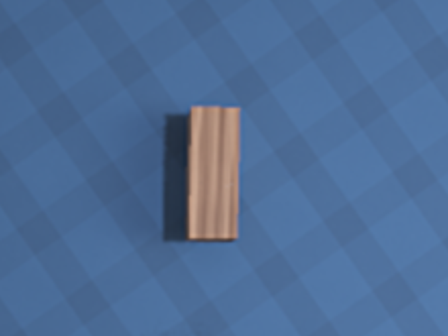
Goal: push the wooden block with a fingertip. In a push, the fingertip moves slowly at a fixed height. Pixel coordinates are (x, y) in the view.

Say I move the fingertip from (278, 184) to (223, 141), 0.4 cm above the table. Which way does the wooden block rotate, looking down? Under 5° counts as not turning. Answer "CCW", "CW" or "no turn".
CCW
